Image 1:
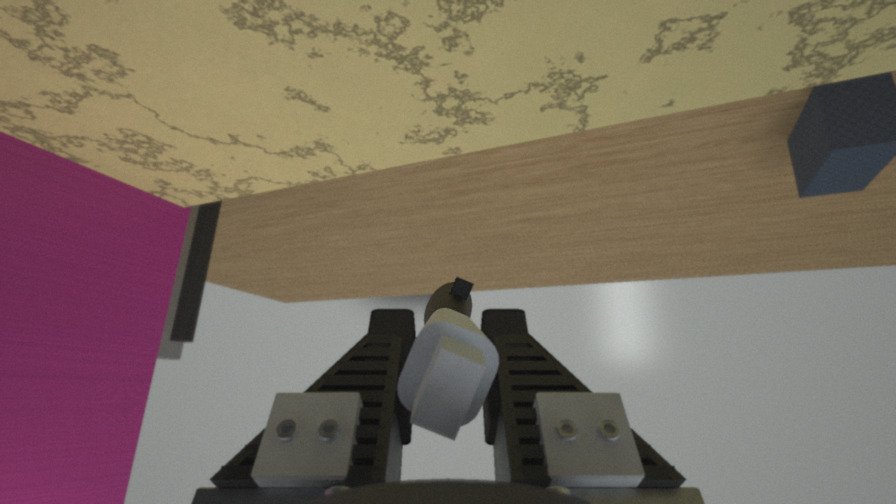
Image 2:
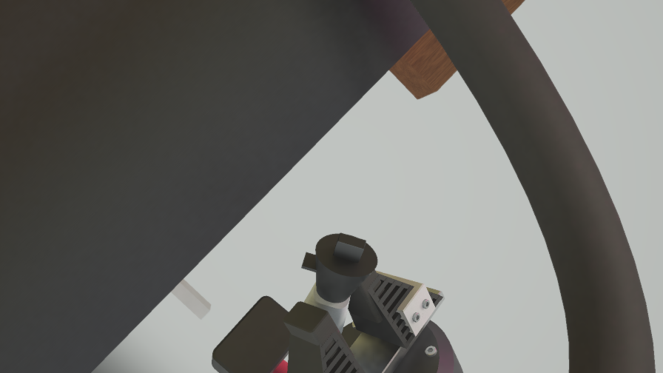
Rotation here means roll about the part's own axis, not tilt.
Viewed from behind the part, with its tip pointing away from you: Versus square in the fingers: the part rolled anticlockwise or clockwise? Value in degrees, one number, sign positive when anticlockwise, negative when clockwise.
-23
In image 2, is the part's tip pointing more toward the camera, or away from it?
Toward
